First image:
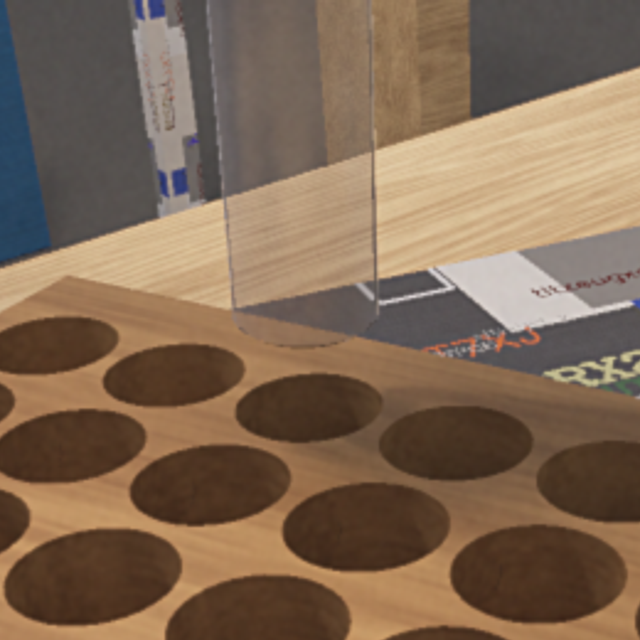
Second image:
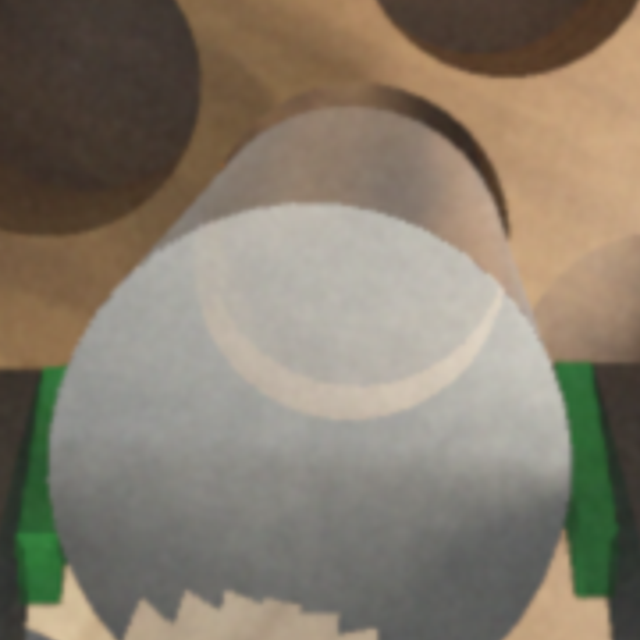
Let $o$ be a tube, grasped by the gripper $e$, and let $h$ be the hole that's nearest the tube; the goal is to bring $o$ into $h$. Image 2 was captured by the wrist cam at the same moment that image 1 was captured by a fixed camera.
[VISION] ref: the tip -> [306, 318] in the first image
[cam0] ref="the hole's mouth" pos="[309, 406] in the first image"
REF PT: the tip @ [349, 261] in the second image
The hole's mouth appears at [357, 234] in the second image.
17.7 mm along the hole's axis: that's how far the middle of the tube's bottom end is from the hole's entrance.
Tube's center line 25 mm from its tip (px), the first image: [299, 182]
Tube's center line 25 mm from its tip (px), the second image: [341, 302]
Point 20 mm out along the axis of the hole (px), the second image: [361, 266]
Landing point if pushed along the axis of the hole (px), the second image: [347, 233]
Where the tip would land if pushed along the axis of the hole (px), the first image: [314, 406]
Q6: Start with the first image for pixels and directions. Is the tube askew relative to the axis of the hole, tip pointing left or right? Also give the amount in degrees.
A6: 2° left
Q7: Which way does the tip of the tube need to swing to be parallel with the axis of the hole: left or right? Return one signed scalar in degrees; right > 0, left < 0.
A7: 2
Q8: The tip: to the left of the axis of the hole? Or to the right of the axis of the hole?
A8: Right
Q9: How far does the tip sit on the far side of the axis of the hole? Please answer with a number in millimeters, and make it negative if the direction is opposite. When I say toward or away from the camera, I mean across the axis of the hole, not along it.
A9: 0
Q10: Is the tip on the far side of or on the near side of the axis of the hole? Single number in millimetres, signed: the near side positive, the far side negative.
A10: 0
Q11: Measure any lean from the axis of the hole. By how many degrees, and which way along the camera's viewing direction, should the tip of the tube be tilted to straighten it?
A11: 2° toward the camera
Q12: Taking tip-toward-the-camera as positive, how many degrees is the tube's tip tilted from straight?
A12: -2 degrees
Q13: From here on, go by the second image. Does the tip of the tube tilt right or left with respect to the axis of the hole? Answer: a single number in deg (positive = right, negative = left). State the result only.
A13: 2
